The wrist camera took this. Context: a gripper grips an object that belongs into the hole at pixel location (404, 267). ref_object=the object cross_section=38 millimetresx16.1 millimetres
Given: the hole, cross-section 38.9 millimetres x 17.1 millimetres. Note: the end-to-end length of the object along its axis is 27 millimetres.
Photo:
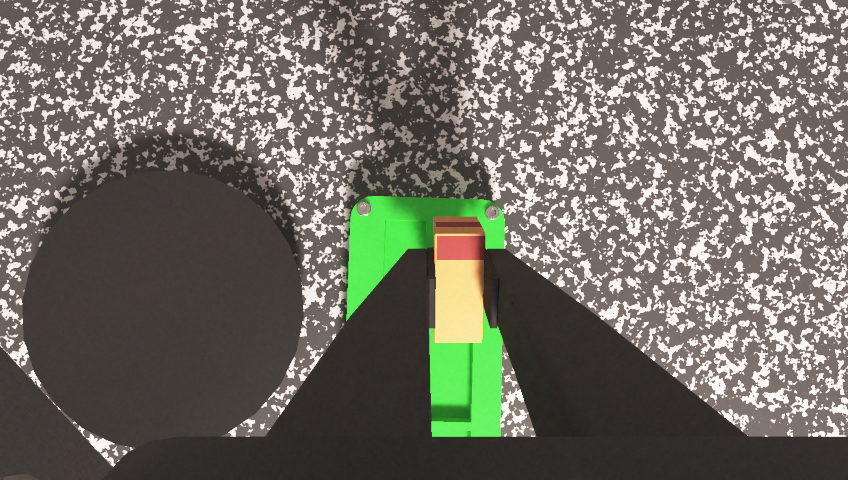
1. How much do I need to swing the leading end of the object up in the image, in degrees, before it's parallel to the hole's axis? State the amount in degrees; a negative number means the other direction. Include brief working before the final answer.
Leading end at (454, 265)
20 mm back along its center line: (457, 282)
If it were straight, that would be at (459, 265)
The difference has a component of 17.5 px down in the image
At about 2.95 px/mm, that's 17.5 / 2.95 = 5.9 mm
Its back end leans asin(5.9 / 20) = 17° that way, so its leading end points up in the image
So: -17
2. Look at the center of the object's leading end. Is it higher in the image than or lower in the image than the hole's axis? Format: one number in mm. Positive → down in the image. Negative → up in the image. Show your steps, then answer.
Leading end at (454, 265), hole at (404, 267)
Gap along the axis ≈ 14.1 mm
Pushed straight in, it lands at (451, 265)
Its miss has a component of 2.0 px up in the image
Scale that way ≈ 2.44 px/mm
Offset = 2.0 / 2.44 = 0.8 mm
So: -0.8
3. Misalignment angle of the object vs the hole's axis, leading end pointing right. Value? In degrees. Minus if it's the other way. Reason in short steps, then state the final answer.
Leading end at (454, 265)
20 mm back along its center line: (457, 282)
If it were straight, that would be at (459, 265)
The difference has a component of 1.1 px left
At about 2.94 px/mm, that's 1.1 / 2.94 = 0.4 mm
Its back end leans asin(0.4 / 20) = 1° that way, so its leading end points right
So: 1
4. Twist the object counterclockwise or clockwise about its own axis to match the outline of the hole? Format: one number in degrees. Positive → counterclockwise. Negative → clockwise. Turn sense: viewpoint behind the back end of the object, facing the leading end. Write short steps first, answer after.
Across its leading end, its midline runs from (432, 265) to (475, 265)
Matched to the hole, that would run from (432, 264) to (475, 265)
So it's rolled about 2° counterclockwise
So: -2
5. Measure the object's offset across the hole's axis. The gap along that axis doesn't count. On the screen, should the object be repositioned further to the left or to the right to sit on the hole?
It should be repositioned further to the left.
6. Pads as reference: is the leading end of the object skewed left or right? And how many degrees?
0 degrees
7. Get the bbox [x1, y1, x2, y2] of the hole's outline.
[381, 219, 426, 315]
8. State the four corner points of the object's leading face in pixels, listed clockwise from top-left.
(433, 216), (476, 216), (474, 311), (432, 311)
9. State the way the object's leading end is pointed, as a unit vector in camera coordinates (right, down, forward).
[0.00, -0.25, 0.97]
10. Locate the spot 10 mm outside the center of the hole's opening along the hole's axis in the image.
(403, 267)
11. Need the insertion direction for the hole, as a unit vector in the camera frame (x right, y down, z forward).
[-0.02, 0.05, 1.00]
